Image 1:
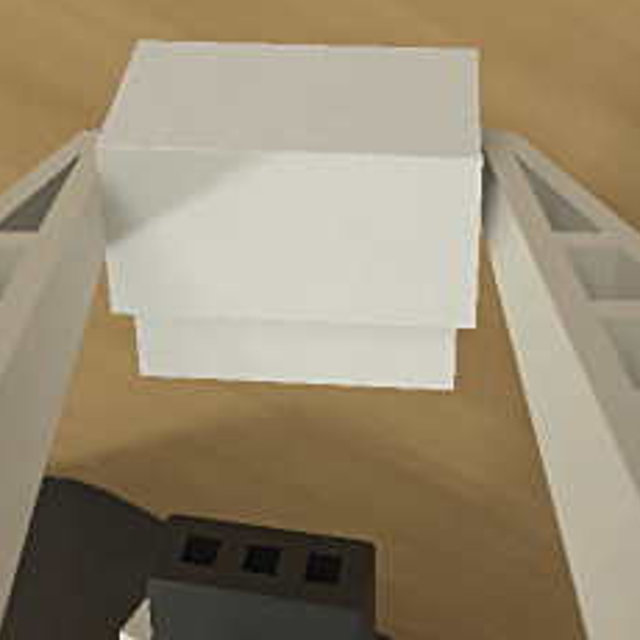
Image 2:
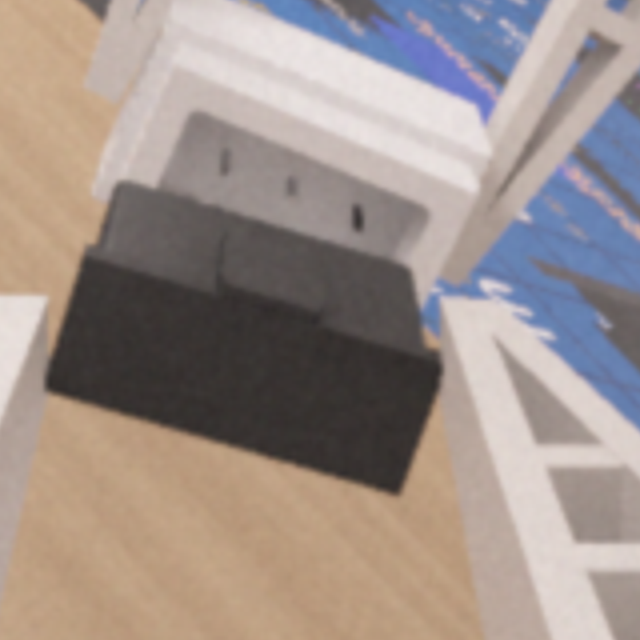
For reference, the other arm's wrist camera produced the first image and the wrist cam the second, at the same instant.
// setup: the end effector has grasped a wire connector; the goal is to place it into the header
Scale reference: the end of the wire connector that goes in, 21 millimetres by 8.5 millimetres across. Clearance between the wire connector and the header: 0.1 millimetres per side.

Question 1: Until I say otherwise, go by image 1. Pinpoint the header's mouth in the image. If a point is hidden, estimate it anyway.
(303, 327)
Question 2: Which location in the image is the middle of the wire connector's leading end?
(261, 559)
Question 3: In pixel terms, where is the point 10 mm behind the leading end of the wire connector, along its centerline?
(265, 631)
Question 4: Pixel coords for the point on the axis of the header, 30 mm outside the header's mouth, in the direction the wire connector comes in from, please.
(309, 568)
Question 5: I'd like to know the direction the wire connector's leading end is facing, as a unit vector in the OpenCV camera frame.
[-0.02, -0.90, -0.44]
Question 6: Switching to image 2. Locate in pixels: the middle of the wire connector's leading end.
(248, 278)
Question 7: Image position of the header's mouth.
(291, 206)
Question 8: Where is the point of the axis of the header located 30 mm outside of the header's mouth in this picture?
(294, 349)
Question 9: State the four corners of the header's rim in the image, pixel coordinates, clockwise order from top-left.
(192, 106), (434, 209), (389, 303), (148, 202)
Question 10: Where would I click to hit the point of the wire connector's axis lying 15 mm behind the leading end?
(244, 365)
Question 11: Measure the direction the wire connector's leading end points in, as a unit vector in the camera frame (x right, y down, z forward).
[0.00, -0.25, 0.97]
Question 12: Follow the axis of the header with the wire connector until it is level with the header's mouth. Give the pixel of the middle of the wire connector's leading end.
(253, 161)
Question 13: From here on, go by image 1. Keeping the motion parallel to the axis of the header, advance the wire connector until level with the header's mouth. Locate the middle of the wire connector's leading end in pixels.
(251, 341)
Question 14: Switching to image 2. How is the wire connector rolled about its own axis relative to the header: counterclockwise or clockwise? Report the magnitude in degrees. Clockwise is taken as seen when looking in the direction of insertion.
counterclockwise, 6°
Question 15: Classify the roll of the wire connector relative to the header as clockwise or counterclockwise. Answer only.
counterclockwise
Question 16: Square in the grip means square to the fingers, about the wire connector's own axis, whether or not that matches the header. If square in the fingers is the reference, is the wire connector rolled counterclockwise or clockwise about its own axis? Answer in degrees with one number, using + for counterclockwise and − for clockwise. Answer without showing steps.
-17
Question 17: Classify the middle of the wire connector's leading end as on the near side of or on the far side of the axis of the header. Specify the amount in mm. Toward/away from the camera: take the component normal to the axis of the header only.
near side, 4 mm
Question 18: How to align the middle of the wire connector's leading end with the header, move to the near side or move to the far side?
far side
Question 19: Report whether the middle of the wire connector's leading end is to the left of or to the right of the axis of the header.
left
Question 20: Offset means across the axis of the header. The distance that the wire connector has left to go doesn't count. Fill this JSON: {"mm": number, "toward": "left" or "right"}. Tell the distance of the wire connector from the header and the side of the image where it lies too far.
{"mm": 3, "toward": "left"}
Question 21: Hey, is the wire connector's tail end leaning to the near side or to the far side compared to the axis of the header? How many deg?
0°
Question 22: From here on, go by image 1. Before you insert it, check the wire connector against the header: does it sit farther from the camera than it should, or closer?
Closer
